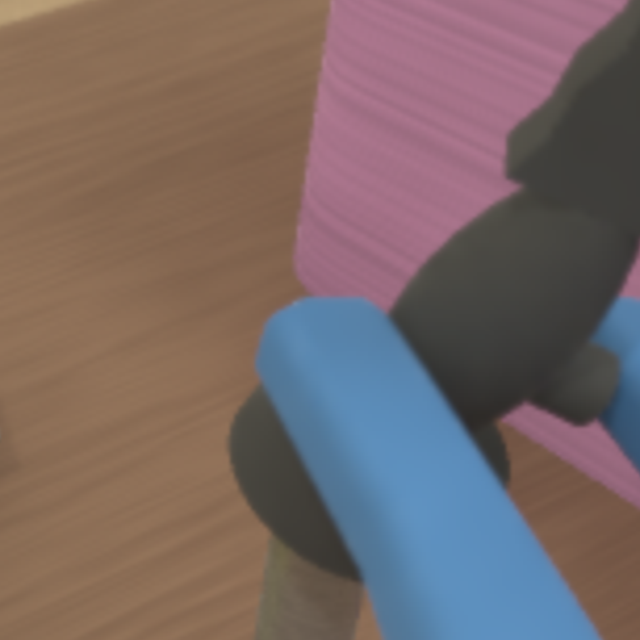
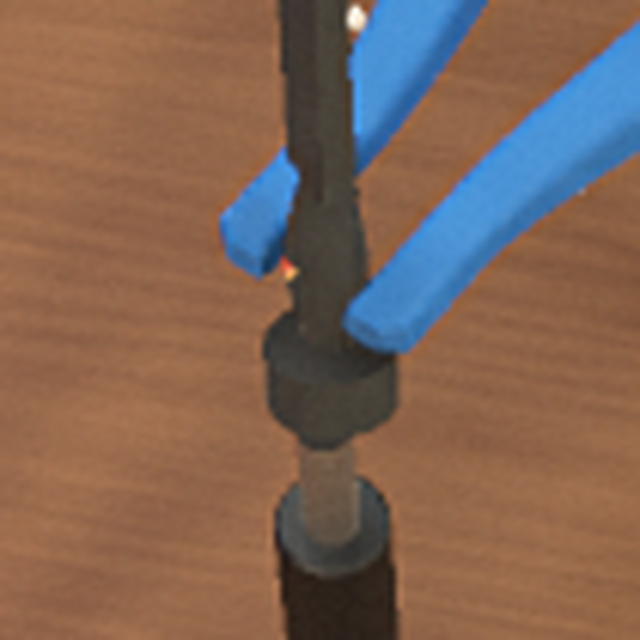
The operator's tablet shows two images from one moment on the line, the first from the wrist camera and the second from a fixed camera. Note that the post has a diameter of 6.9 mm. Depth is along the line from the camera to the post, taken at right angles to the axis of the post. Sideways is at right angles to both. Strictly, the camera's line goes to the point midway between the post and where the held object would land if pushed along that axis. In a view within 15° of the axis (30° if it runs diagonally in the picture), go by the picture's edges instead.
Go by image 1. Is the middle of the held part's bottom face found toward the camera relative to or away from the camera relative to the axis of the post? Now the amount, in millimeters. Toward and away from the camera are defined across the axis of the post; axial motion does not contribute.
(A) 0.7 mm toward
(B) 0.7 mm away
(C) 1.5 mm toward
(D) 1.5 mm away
C

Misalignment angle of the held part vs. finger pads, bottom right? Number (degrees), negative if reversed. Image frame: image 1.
-9

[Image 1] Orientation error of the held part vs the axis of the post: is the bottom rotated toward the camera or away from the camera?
away

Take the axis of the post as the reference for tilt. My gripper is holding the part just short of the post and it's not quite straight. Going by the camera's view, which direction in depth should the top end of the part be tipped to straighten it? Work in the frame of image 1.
Away from the camera
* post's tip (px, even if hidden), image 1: (324, 518)
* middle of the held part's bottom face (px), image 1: (334, 482)
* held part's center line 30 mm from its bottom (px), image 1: (581, 220)
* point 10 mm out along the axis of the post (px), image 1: (342, 414)
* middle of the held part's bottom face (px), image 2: (333, 398)
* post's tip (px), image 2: (323, 425)
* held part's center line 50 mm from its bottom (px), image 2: (315, 48)
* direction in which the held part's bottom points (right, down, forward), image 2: [0.05, 0.80, 0.60]
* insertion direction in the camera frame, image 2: [0.05, 0.52, 0.85]
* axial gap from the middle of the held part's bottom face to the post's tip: 5.0 mm
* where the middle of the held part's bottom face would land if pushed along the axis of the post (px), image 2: (335, 419)
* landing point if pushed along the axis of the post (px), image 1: (324, 533)

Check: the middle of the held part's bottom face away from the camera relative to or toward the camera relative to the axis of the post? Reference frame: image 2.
away

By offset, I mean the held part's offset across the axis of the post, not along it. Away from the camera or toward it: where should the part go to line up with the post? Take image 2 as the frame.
Toward it
